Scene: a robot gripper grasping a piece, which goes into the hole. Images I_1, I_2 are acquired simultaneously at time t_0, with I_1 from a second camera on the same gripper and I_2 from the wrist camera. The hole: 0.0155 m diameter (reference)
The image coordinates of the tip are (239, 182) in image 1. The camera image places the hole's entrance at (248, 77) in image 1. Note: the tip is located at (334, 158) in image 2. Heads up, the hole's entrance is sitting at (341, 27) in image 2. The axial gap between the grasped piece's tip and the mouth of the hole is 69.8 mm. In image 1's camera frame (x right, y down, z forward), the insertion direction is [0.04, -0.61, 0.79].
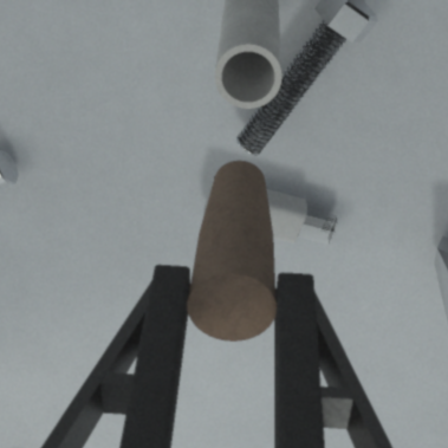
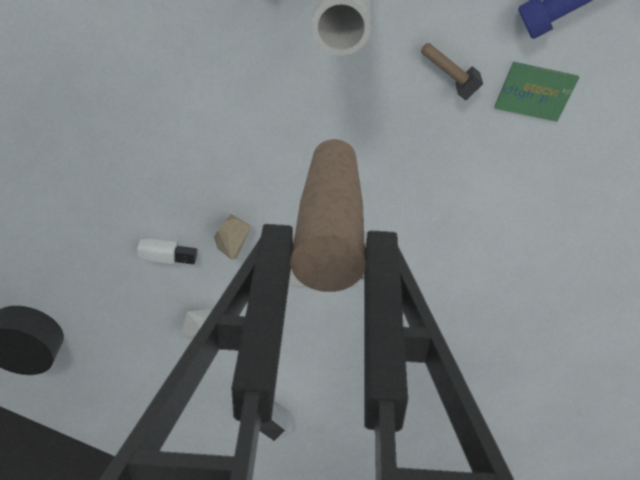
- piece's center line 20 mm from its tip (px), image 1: (236, 237)
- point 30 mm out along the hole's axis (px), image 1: (246, 123)
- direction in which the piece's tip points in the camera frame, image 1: [0.05, -0.63, 0.78]
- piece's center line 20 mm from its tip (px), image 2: (331, 204)
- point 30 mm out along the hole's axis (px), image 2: (337, 68)
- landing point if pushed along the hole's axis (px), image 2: (342, 42)
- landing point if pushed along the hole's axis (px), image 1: (246, 60)
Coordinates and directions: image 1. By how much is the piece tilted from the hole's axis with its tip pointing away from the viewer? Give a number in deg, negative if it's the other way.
-2
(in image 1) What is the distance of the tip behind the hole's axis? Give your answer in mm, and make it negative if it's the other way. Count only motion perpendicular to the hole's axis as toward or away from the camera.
-5.1
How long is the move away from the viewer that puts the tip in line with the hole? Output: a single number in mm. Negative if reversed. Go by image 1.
+5.1
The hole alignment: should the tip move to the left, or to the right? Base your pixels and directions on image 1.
right
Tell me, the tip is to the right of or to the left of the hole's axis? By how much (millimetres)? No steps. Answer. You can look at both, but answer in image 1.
left, 0.8 mm
